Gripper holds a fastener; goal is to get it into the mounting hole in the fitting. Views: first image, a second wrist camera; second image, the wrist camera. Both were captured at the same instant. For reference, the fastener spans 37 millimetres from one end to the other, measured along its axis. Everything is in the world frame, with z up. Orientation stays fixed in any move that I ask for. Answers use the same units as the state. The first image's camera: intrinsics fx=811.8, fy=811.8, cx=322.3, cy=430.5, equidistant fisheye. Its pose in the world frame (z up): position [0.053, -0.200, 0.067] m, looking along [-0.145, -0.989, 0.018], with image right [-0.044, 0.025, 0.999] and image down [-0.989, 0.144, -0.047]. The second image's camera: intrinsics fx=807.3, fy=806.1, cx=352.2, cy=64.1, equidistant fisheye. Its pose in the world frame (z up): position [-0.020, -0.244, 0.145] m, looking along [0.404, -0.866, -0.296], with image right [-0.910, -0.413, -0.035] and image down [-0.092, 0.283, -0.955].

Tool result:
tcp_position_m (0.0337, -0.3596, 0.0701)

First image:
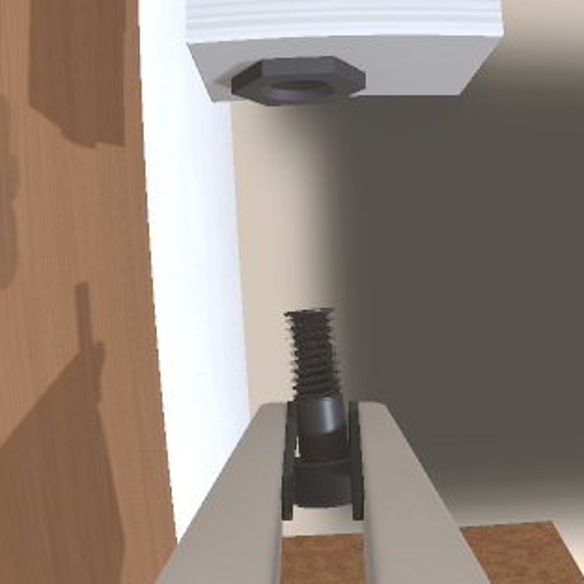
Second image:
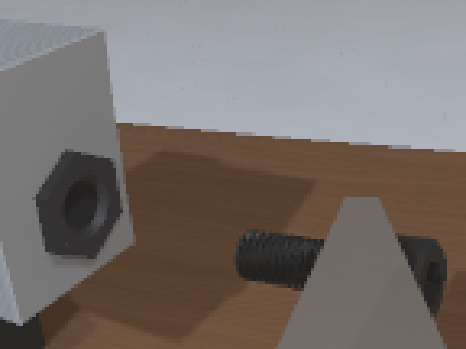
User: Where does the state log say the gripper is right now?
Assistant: (0.0337, -0.3596, 0.0701)

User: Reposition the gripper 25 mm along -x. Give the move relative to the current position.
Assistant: (-0.0250, 0.0000, 0.0000)
